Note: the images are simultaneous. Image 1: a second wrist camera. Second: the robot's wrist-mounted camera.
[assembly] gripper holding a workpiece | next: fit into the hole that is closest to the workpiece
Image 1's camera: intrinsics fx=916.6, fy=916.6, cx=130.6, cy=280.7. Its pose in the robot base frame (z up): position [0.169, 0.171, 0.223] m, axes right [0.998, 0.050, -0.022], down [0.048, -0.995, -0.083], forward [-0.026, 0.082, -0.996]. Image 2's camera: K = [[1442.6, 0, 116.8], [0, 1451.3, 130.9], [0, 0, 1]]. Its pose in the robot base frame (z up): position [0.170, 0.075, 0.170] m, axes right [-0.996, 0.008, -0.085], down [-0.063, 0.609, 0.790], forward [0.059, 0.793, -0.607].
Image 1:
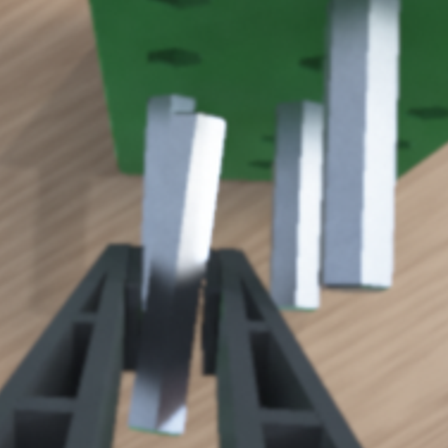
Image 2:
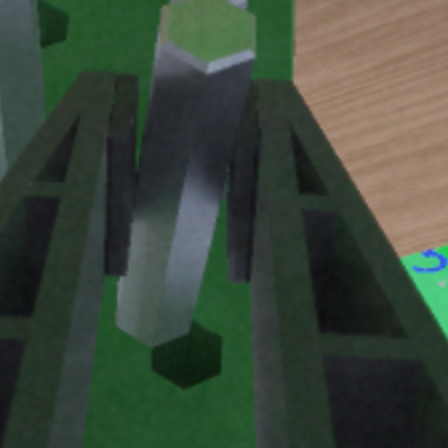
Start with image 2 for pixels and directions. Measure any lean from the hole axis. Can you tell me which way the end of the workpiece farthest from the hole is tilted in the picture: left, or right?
Right

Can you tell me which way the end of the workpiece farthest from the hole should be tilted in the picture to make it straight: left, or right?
Left

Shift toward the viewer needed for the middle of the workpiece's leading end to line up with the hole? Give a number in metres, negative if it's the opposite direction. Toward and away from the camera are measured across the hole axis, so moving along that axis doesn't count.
0.000

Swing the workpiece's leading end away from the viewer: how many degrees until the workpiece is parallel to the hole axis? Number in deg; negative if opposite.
0

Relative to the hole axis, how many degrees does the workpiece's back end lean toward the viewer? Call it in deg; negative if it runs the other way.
0

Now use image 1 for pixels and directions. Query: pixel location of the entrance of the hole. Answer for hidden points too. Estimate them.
(174, 58)

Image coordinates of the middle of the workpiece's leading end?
(197, 118)

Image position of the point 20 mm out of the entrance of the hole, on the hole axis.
(167, 195)

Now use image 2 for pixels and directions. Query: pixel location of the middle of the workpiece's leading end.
(152, 313)

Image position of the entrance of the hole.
(186, 352)

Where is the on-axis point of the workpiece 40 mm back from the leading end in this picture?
(201, 65)

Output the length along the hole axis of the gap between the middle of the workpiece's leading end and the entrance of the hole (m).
0.009 m

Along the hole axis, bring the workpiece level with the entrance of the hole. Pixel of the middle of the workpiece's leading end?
(151, 354)

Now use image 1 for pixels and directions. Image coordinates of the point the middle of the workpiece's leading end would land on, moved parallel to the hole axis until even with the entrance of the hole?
(200, 58)
